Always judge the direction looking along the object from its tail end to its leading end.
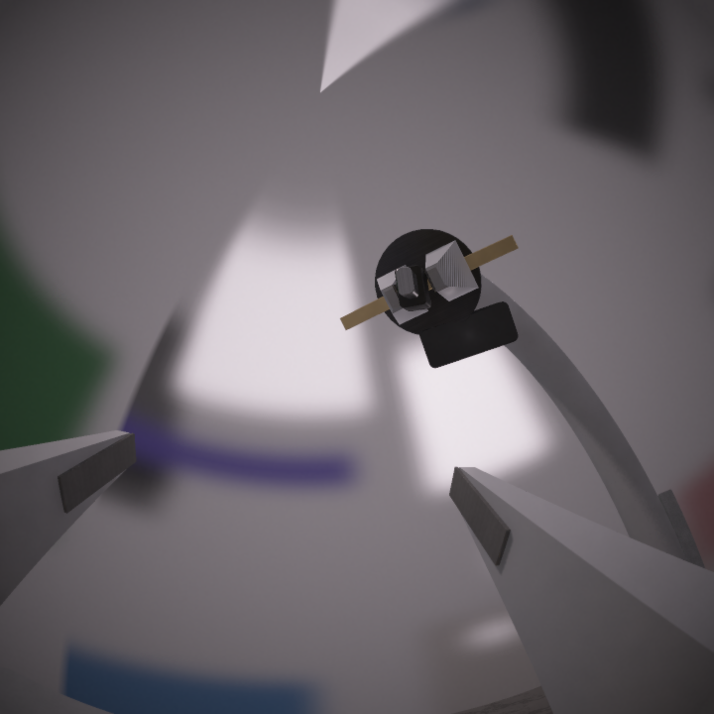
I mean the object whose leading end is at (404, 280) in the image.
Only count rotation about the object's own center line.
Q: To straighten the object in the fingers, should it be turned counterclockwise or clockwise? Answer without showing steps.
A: Clockwise
